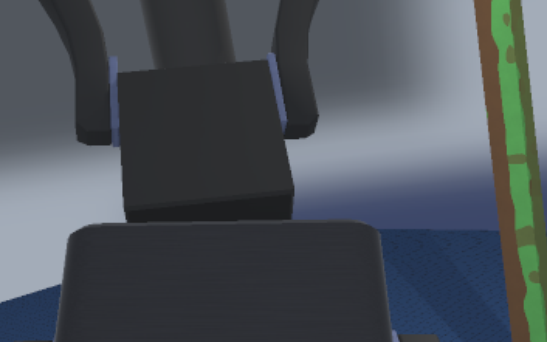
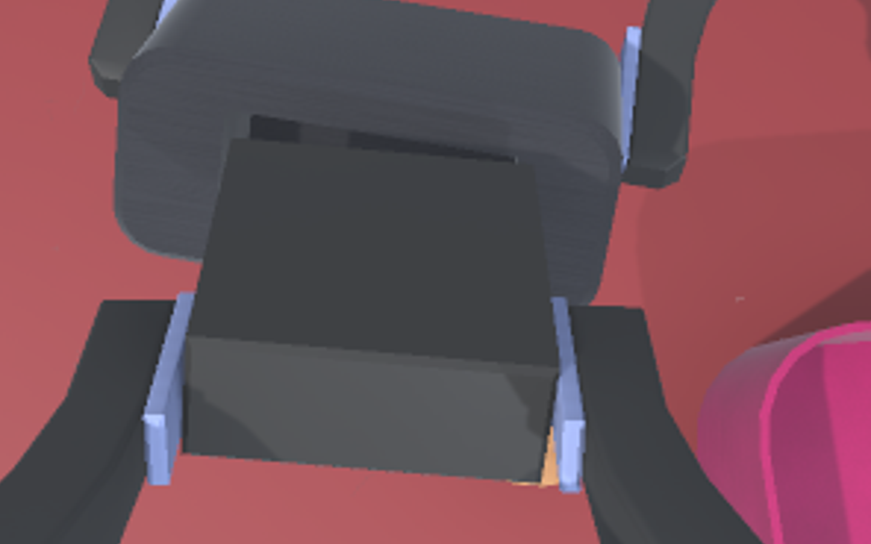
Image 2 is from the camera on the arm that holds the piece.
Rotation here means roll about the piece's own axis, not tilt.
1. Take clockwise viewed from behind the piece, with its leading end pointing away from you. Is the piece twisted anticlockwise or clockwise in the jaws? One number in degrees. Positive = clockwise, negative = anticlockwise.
5
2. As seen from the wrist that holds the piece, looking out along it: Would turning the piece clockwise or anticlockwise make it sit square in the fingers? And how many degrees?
anticlockwise, 5°
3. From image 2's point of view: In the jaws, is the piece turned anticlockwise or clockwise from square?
clockwise
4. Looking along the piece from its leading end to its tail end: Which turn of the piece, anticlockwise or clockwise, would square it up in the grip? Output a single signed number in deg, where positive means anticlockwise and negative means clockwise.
-5
